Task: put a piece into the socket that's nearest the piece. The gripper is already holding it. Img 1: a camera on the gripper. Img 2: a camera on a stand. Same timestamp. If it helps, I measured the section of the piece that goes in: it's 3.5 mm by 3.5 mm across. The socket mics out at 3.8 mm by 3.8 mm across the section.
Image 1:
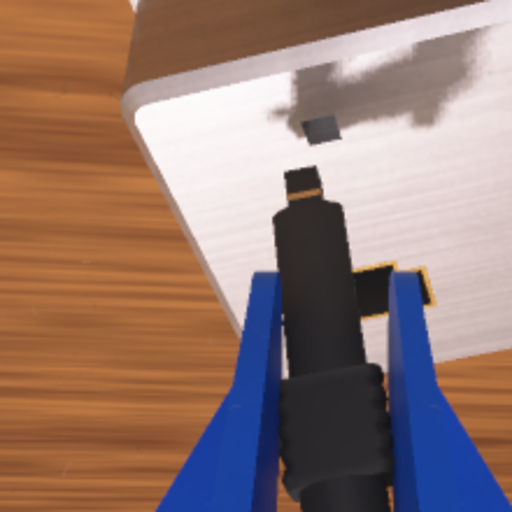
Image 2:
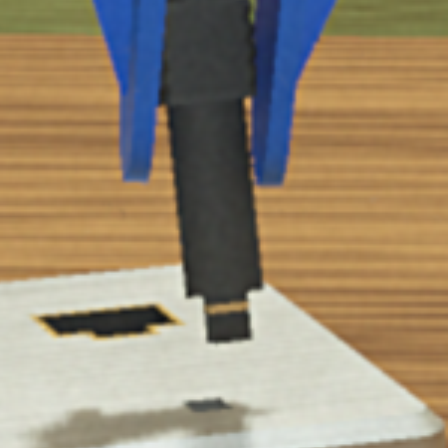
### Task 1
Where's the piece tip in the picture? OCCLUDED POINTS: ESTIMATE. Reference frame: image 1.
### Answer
[302, 176]

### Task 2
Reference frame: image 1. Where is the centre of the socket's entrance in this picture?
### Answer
[321, 130]

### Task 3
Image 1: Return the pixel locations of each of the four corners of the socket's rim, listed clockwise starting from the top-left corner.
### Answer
[300, 122], [333, 114], [342, 139], [309, 146]

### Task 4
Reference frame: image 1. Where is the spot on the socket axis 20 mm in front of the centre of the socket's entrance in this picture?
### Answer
[331, 275]

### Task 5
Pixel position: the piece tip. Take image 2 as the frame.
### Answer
[229, 341]

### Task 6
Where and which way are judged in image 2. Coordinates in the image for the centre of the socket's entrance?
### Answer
[207, 405]

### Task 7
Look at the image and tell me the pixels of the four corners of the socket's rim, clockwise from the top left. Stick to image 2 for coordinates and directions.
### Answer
[181, 401], [219, 397], [233, 408], [194, 412]

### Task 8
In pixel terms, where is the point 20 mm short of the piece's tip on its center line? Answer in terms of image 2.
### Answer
[207, 124]

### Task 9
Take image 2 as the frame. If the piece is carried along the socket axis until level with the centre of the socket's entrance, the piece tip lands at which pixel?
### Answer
[230, 400]

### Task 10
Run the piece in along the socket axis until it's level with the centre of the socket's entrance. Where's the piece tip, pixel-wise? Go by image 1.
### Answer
[301, 139]

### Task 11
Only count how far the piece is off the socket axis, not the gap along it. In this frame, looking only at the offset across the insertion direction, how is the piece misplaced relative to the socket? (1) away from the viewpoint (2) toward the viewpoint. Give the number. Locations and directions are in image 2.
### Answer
1

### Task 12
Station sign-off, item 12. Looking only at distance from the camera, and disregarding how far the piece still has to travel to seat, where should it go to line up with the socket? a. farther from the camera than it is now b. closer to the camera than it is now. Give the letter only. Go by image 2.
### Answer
b

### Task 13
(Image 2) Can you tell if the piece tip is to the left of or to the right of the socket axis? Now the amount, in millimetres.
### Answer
2.2 mm right

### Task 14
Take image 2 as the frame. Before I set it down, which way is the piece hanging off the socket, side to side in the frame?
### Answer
Right

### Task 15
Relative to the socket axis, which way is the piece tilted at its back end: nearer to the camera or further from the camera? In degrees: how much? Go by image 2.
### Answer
13 degrees further

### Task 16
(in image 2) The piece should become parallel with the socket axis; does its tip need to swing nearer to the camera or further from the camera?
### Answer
further

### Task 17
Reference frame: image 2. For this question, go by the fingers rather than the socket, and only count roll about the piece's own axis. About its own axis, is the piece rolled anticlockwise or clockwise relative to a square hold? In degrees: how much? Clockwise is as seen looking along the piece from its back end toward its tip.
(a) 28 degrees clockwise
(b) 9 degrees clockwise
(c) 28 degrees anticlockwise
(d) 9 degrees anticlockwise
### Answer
d

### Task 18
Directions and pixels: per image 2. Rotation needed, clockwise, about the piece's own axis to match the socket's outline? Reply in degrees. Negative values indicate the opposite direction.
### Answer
-4

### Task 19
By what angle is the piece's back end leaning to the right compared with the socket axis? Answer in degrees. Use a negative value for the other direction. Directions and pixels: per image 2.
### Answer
-5

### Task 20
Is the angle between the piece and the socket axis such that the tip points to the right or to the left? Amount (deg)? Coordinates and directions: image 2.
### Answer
5 degrees right
